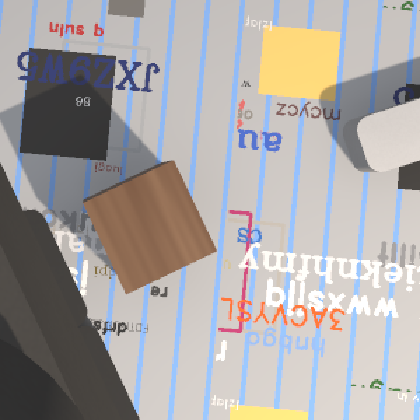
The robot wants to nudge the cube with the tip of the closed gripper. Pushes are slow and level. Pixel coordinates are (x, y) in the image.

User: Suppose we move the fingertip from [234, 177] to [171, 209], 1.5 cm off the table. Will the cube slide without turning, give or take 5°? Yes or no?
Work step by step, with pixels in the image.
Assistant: In the image, it goes mostly left.
The center of mass is at [145, 223].
The push's line passes through the center of mass.
Pushing left, through the center of mass, slides it with almost no turn.
Answer: Yes
